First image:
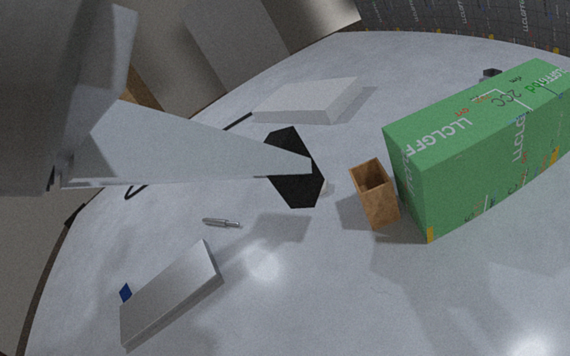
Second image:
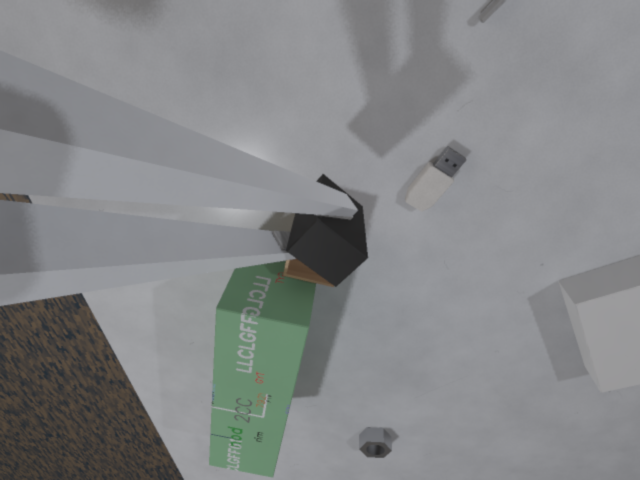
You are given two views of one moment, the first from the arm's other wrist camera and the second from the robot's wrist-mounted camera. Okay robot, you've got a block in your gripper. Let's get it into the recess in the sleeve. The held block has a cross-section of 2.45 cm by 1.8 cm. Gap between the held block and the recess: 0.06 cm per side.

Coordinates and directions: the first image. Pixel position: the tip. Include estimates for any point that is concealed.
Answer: (308, 194)
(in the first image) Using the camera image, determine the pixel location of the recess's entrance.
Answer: (368, 175)
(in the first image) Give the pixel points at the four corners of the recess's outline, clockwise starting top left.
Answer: (350, 169), (375, 158), (389, 181), (361, 193)
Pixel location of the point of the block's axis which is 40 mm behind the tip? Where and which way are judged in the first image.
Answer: (278, 148)
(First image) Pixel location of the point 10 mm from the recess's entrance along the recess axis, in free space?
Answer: (365, 163)
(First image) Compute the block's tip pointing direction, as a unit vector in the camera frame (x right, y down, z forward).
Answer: [0.49, 0.70, 0.52]
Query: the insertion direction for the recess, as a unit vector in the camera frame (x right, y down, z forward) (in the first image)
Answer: [0.44, 0.70, 0.56]
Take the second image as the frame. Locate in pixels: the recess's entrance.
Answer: (312, 265)
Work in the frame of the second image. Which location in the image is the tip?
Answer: (330, 203)
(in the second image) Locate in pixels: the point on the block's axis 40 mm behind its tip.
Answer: (327, 246)
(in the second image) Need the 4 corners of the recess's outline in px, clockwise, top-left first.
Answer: (292, 246), (339, 257), (331, 284), (286, 274)
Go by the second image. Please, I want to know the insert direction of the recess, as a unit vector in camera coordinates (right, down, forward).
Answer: [0.09, -0.53, 0.84]
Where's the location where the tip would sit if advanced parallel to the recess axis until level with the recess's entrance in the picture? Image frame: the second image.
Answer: (331, 198)
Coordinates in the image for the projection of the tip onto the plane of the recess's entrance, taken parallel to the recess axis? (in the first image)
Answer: (311, 199)
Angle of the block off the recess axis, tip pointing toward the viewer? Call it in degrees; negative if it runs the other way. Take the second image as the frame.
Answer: -3
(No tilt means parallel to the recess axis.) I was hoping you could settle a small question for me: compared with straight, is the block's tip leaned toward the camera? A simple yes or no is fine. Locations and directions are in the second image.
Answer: No
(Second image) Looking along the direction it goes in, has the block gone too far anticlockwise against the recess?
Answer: No
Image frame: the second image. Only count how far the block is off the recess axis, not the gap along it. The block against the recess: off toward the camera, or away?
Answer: toward the camera
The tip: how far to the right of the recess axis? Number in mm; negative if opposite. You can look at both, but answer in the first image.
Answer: -41.7
